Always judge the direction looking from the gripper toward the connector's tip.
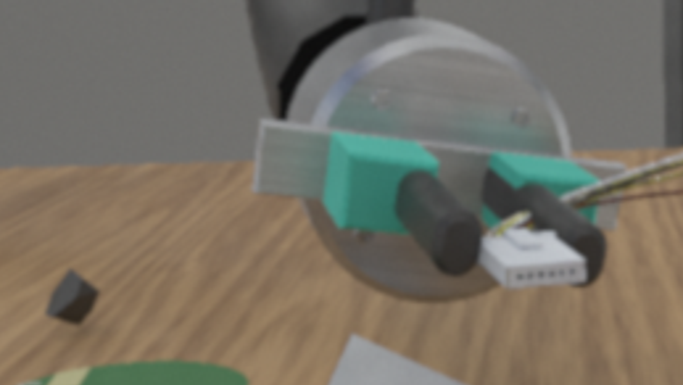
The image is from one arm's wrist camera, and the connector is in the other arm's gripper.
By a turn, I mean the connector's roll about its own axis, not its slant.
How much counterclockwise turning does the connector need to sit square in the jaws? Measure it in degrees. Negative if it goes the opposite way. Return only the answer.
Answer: 11
